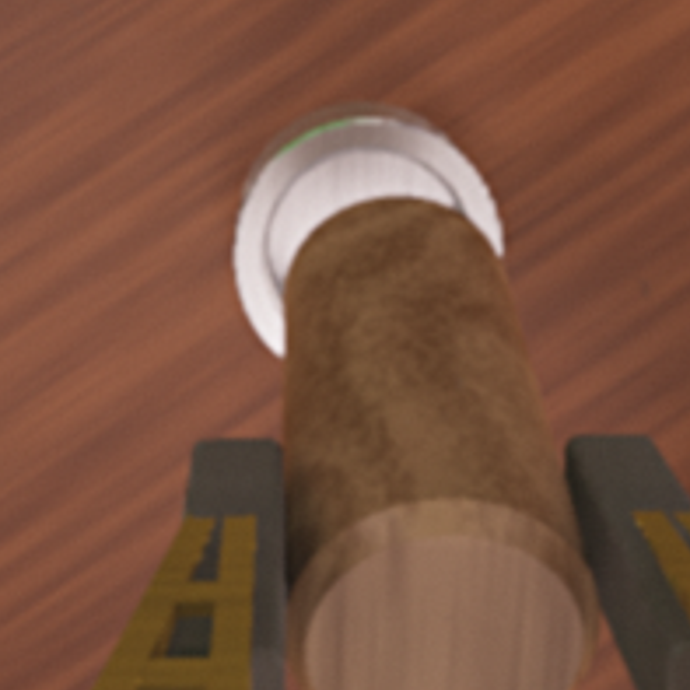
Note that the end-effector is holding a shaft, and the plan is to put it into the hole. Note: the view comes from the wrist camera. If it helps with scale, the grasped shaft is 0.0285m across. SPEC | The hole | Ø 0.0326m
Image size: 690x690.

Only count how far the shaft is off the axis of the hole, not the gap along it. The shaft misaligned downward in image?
No
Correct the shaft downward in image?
Yes
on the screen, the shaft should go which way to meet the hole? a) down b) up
a
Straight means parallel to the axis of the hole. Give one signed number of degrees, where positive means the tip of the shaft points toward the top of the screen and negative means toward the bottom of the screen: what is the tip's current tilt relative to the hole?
18
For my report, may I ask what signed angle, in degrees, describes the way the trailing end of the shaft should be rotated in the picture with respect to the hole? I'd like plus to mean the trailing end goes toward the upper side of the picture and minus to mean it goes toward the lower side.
+18°
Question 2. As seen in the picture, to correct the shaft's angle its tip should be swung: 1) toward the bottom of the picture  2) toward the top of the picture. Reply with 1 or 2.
1
